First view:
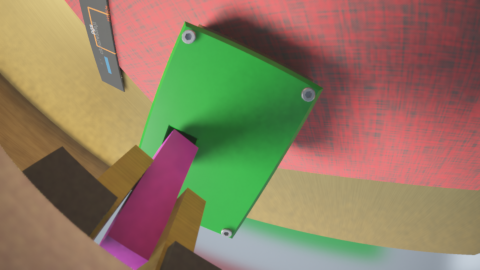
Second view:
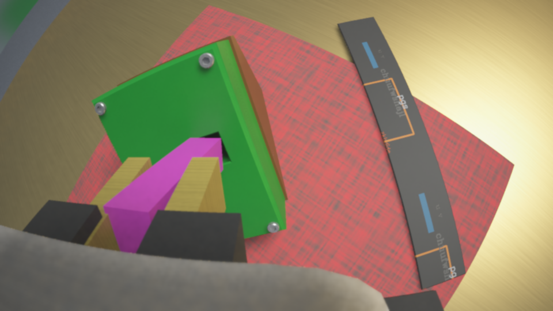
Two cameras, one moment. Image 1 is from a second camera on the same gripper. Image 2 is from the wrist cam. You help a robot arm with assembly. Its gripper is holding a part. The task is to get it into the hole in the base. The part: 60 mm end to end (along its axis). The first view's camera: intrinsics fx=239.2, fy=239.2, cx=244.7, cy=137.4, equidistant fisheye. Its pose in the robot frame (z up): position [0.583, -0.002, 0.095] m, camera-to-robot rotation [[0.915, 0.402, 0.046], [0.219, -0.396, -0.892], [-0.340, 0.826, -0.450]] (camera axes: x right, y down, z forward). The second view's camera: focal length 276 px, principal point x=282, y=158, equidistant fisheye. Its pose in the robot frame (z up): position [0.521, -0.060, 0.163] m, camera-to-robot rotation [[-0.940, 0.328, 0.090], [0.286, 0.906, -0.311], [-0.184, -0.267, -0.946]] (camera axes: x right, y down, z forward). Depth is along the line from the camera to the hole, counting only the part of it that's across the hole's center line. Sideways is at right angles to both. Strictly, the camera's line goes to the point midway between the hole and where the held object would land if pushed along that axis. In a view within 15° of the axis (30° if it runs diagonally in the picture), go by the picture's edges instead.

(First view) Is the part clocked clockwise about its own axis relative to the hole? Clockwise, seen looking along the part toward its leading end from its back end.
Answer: yes

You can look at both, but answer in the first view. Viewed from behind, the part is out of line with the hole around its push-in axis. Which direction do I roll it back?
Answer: Counterclockwise

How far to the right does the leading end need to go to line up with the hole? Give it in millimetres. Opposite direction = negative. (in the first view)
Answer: -0.5

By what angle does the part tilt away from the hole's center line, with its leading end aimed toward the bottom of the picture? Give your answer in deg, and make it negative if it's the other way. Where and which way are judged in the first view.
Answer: -9

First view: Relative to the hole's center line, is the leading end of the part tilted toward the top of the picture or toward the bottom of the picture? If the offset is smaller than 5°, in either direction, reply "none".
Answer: up
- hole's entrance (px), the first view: x=178, y=145
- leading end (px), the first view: x=178, y=148
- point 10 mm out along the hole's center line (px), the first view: x=171, y=154
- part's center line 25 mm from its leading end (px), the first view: x=159, y=181
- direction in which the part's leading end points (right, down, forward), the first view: [0.06, -0.48, 0.88]
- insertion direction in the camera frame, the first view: [0.05, -0.34, 0.94]
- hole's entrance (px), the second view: x=209, y=152
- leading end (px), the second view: x=206, y=153
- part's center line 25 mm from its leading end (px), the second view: x=183, y=177
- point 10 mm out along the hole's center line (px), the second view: x=203, y=162
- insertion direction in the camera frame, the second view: [-0.02, -0.45, 0.89]
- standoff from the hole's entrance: 1.6 mm
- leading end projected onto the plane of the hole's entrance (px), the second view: x=207, y=152
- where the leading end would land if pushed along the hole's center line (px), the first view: x=179, y=147
